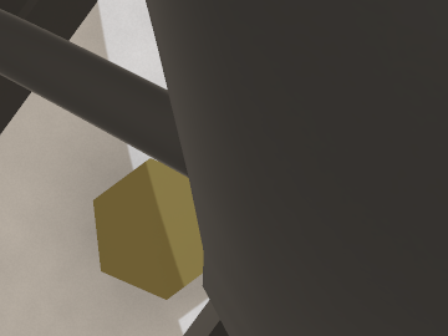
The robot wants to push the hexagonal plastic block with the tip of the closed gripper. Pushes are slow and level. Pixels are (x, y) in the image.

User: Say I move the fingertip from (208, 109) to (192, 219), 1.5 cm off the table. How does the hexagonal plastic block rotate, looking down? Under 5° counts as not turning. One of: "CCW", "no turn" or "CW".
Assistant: CW
